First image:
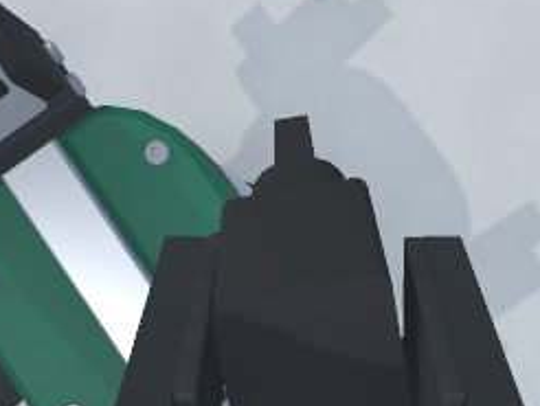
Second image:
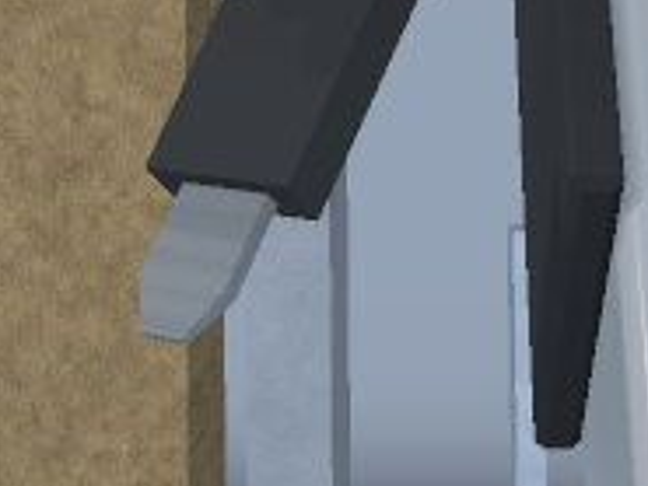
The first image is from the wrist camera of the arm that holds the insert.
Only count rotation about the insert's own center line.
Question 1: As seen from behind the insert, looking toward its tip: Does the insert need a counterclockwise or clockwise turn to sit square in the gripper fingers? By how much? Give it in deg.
Clockwise, 10°
